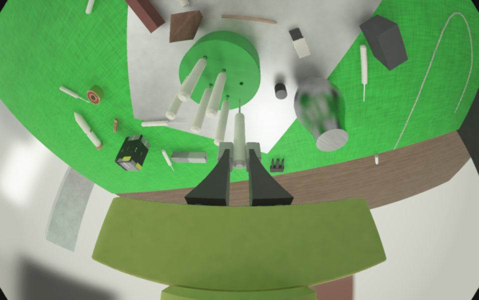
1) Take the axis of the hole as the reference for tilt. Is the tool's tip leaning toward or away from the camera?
It's leaning away from the camera.
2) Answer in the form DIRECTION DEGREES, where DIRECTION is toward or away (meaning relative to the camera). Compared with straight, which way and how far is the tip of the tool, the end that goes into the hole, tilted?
away 12
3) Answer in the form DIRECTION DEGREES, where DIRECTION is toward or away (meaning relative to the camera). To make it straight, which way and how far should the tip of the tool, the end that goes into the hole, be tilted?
toward 12
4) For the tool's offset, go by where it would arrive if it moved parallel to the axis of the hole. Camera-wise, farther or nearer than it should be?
Farther
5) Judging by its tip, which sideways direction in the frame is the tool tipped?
Left
